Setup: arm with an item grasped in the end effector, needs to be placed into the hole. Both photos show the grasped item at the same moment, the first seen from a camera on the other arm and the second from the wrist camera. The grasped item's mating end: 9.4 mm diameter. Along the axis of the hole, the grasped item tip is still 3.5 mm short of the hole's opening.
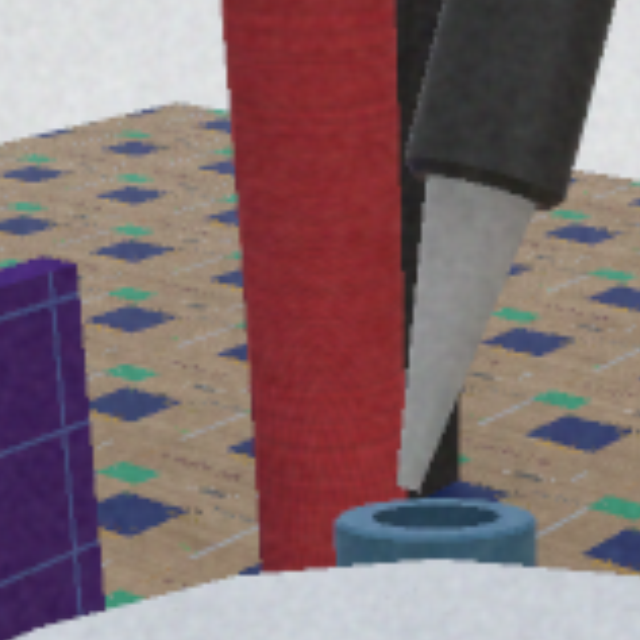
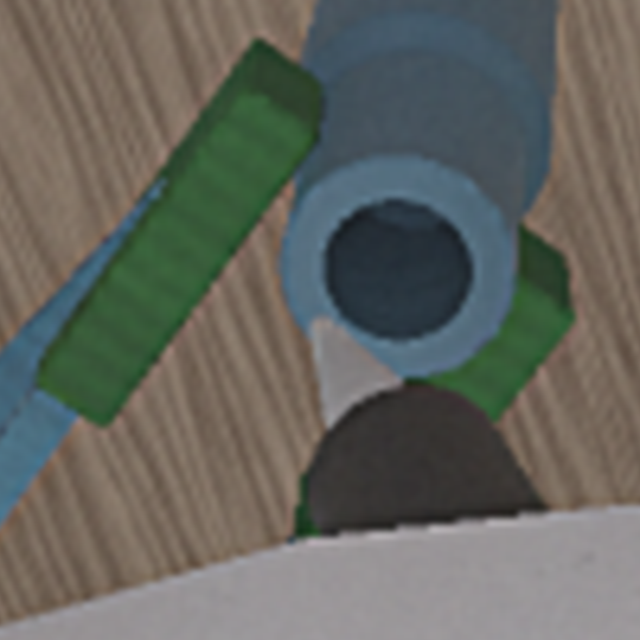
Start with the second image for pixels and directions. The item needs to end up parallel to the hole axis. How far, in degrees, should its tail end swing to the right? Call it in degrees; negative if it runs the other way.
-16.8
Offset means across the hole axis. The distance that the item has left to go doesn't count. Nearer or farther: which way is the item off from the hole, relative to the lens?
Farther
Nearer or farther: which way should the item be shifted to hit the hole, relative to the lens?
Nearer
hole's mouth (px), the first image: [436, 516]
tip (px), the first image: [407, 488]
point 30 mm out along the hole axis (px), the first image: [433, 162]
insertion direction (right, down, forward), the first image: [0.01, 0.97, 0.24]
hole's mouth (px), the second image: [397, 271]
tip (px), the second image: [322, 328]
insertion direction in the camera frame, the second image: [0.00, -0.45, 0.89]
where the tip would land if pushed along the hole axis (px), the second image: [326, 311]
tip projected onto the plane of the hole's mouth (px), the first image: [407, 529]
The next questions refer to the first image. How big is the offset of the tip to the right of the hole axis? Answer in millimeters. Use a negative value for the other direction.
-2
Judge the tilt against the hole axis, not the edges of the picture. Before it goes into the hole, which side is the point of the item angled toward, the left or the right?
It's angled toward the left.
